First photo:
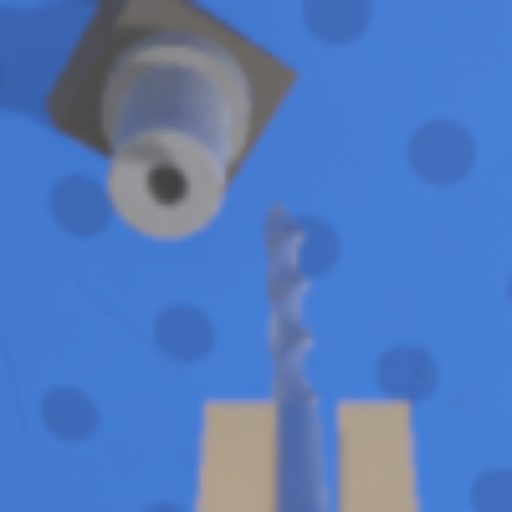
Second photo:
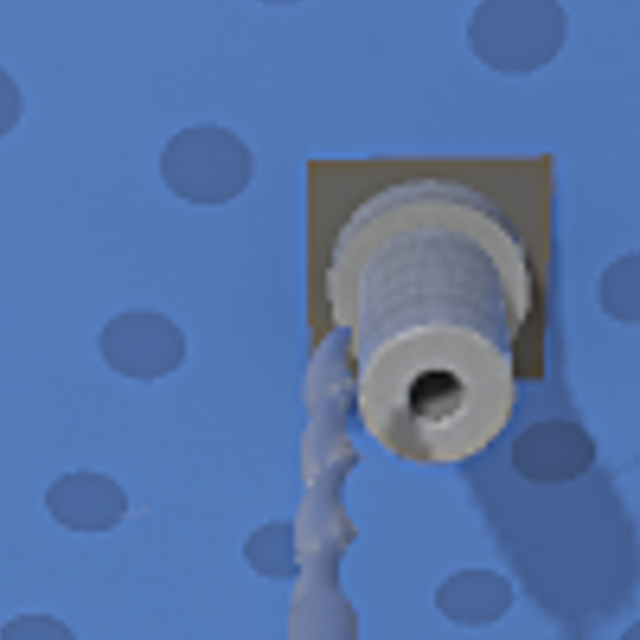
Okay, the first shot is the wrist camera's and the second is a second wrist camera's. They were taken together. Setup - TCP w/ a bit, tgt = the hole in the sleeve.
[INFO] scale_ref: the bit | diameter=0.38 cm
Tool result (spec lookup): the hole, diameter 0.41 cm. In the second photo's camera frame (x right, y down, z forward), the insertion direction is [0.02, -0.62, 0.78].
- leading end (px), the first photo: [283, 218]
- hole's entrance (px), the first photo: [165, 187]
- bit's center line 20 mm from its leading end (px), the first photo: [290, 325]
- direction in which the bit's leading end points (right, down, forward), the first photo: [-0.04, -0.59, 0.81]
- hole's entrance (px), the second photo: [436, 398]
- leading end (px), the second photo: [335, 347]
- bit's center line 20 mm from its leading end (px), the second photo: [328, 490]
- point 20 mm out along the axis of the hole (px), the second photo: [447, 542]
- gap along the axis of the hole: 9.8 mm
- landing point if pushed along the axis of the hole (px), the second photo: [334, 283]
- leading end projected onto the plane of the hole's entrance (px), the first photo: [284, 172]

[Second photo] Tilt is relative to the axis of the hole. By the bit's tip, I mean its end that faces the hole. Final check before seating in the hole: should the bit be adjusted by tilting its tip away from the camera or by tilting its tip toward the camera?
It should be adjusted by tilting its tip 2° toward the camera.

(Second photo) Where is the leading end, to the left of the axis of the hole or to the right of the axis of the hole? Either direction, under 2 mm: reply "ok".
left

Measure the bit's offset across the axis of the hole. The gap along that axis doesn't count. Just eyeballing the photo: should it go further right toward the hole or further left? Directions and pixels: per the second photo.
It should go further right.

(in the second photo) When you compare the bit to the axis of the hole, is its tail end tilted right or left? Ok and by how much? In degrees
1° left

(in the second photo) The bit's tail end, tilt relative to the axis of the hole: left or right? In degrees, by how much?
1° left

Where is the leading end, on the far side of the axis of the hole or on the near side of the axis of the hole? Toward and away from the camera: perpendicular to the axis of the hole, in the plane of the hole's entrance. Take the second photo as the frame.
near side
